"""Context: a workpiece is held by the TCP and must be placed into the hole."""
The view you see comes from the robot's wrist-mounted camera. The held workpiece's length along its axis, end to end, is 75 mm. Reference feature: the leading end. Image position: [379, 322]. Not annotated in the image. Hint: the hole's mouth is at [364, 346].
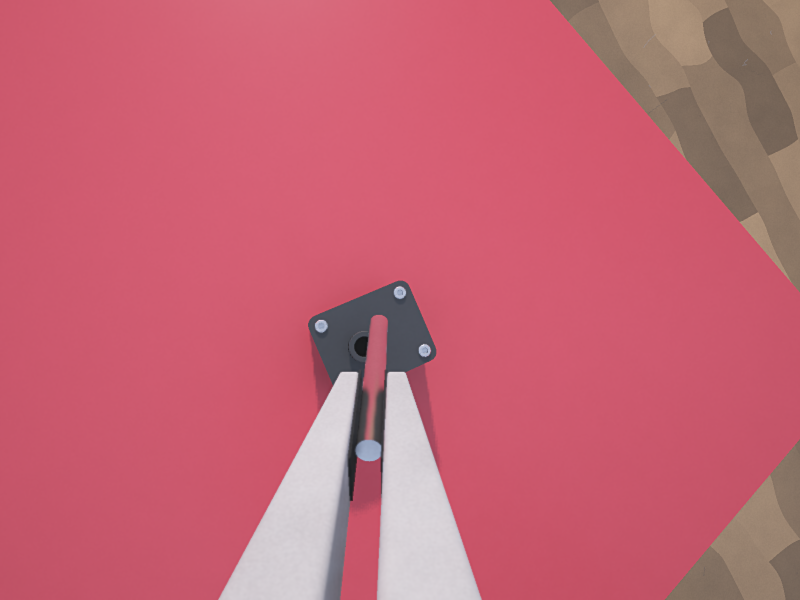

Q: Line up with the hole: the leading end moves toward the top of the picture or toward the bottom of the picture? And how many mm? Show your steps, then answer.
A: Leading end at [379, 322], hole at [364, 346]
Gap along the axis ≈ 24.8 mm
Pushed straight in, it lands at [372, 324]
Its miss has a component of 22.0 px toward the top of the picture
Scale that way ≈ 2.28 px/mm
Offset = 22.0 / 2.28 = 9.6 mm
Answer: 9.6 mm down
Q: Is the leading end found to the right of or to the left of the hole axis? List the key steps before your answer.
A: Leading end at [379, 322], hole at [364, 346]
Gap along the axis ≈ 24.8 mm
Pushed straight in, it lands at [372, 324]
Its miss has a component of 7.6 px right
Scale that way ≈ 2.27 px/mm
Offset = 7.6 / 2.27 = 3.3 mm
Answer: Right
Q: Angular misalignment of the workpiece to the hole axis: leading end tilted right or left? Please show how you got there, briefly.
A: Leading end at [379, 322]
50 mm back along its center line: [373, 395]
If it were straight, that would be at [398, 317]
The difference has a component of 22.3 px left
At about 3.24 px/mm, that's 22.3 / 3.24 = 6.9 mm
Its back end leans asin(6.9 / 50) = 8° that way, so its leading end points right
Answer: Right
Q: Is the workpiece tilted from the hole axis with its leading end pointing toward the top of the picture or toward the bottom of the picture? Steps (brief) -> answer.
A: Leading end at [379, 322]
50 mm back along its center line: [373, 395]
If it were straight, that would be at [398, 317]
The difference has a component of 78.9 px toward the bottom of the picture
At about 3.29 px/mm, that's 78.9 / 3.29 = 24.0 mm
Its back end leans asin(24.0 / 50) = 29° that way, so its leading end points toward the top of the picture
Answer: Up
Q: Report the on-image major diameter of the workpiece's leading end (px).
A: 18
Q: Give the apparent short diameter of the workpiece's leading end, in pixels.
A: 16
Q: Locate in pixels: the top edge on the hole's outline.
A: [364, 336]
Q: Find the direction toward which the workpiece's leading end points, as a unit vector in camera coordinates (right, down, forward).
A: [0.00, -0.41, 0.91]
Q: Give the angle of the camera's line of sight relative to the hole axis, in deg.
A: 5
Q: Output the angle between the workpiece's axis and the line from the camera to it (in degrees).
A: 27
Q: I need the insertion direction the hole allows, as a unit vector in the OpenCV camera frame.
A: [-0.16, 0.07, 0.98]
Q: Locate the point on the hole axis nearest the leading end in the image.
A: [370, 347]
